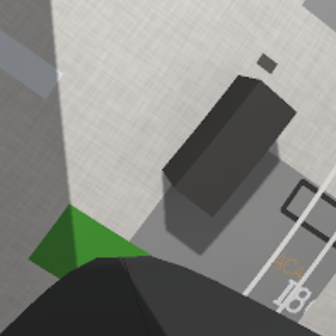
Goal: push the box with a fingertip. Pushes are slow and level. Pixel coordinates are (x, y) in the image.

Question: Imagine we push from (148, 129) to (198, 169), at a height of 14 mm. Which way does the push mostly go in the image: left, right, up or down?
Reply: right

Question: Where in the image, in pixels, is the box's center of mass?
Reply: (227, 143)

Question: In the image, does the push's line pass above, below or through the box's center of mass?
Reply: Below it

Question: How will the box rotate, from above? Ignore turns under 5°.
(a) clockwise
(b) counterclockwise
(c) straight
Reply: b
